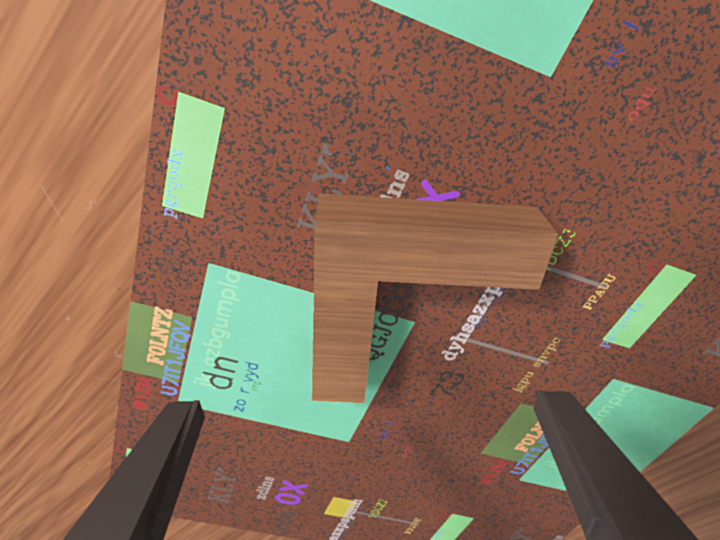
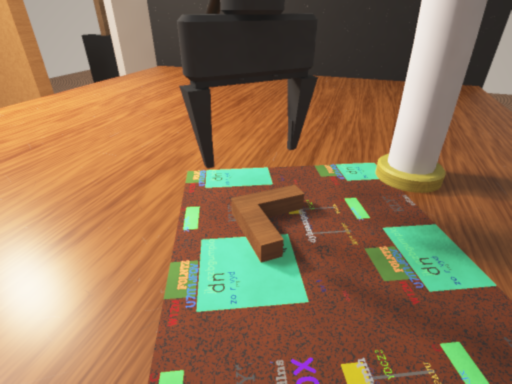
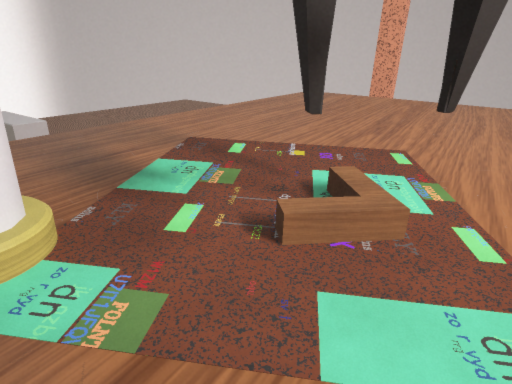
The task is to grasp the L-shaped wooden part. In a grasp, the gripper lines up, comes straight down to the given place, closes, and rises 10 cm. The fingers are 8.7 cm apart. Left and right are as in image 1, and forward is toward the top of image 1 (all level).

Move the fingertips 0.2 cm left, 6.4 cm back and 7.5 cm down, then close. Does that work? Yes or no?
Yes

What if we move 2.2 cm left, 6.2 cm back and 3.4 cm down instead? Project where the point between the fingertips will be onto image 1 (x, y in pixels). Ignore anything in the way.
(310, 442)

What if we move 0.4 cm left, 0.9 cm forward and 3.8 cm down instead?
(354, 291)

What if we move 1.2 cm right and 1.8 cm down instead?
(407, 355)

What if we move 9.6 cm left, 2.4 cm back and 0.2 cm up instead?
(30, 468)

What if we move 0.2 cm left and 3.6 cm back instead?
(360, 484)

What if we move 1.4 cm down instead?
(367, 365)

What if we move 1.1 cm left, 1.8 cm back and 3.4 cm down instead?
(334, 363)
